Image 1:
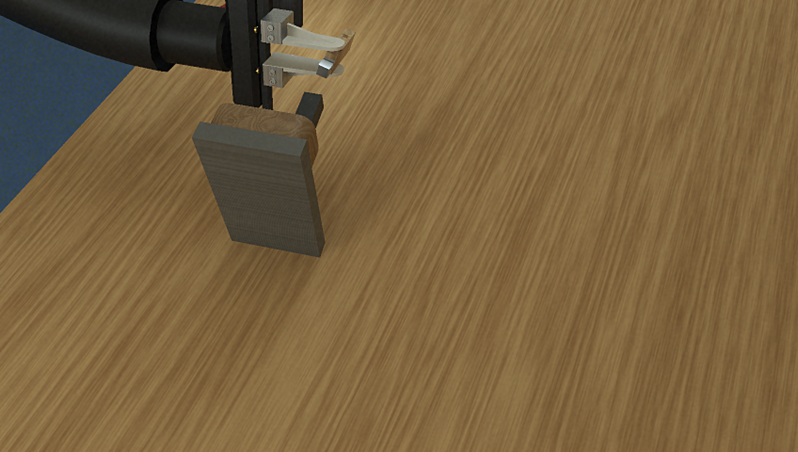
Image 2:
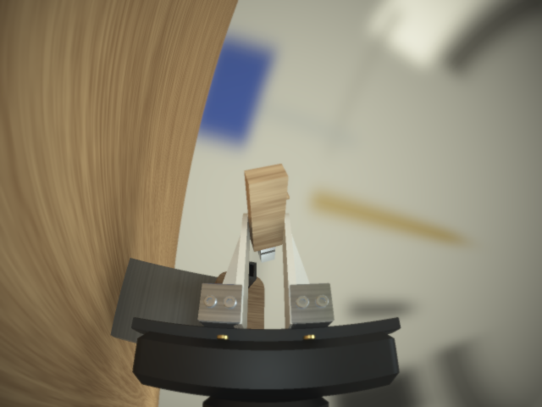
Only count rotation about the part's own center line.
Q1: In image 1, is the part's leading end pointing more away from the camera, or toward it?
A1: Toward
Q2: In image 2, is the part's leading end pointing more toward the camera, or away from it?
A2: Away
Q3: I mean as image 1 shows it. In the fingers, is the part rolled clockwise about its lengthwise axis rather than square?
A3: Yes
